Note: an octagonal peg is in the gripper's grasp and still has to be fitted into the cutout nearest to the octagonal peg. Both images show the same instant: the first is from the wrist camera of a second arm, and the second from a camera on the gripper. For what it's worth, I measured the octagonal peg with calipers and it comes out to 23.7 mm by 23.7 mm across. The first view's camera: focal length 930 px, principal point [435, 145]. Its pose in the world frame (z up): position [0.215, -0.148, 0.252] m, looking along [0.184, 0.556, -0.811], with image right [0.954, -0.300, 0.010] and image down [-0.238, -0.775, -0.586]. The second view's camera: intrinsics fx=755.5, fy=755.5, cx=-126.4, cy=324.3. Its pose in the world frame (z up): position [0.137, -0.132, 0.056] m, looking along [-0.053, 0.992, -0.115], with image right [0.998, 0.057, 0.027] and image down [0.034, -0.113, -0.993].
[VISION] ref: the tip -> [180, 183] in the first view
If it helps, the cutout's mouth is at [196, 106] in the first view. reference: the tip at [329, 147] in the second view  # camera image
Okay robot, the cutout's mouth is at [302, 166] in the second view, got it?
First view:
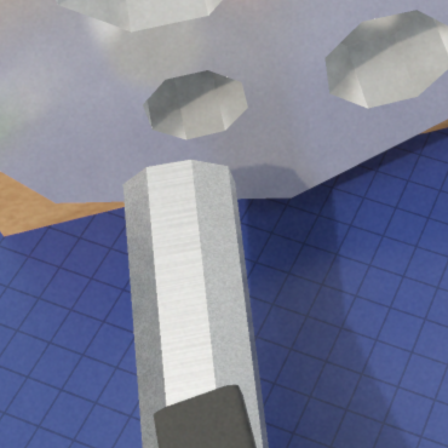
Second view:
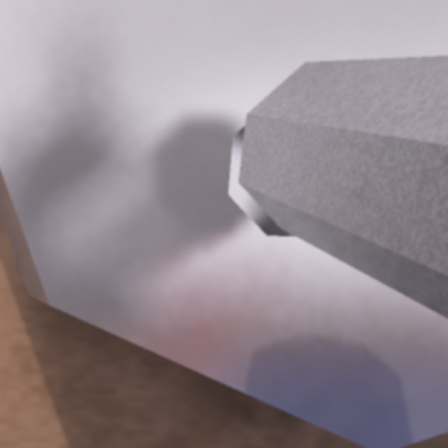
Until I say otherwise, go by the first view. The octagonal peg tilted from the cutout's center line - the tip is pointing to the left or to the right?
right
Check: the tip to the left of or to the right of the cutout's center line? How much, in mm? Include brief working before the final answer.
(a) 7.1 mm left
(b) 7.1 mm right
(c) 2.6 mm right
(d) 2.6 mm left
Tip at [180, 183], cutout at [196, 106]
Gap along the axis ≈ 22.1 mm
Pushed straight in, it lands at [167, 111]
Its miss has a component of 29.8 px to the left
Scale that way ≈ 4.18 px/mm
Offset = 29.8 / 4.18 = 7.1 mm
Answer: a
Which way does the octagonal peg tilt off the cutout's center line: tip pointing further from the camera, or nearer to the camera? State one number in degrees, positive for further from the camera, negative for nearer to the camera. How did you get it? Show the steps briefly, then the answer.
Tip at [180, 183]
30 mm back along its center line: [193, 307]
If it were straight, that would be at [201, 294]
The difference has a component of 14.1 px further from the camera
At about 2.22 px/mm, that's 14.1 / 2.22 = 6.4 mm
Its tail end leans asin(6.4 / 30) = 12° that way, so its tip points nearer to the camera
Answer: -12
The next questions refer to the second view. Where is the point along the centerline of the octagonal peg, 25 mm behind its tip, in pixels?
[419, 167]
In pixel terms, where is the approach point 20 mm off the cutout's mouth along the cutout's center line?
[371, 153]
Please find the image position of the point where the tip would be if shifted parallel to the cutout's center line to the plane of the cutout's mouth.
[260, 162]
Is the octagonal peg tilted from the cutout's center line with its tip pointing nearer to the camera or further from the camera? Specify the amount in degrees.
further, 8°
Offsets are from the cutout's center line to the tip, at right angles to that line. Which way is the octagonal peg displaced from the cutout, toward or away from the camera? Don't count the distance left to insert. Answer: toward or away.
toward
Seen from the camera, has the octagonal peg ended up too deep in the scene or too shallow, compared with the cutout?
Too shallow
